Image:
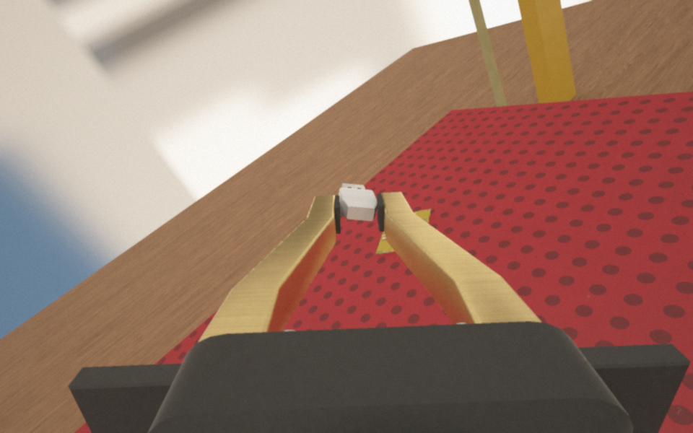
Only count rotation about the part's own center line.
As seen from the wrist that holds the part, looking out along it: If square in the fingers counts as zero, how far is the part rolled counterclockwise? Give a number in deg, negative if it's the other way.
-11.0

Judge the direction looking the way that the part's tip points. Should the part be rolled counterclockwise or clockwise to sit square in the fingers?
counterclockwise

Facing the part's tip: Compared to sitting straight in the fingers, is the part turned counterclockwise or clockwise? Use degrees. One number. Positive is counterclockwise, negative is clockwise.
11.0
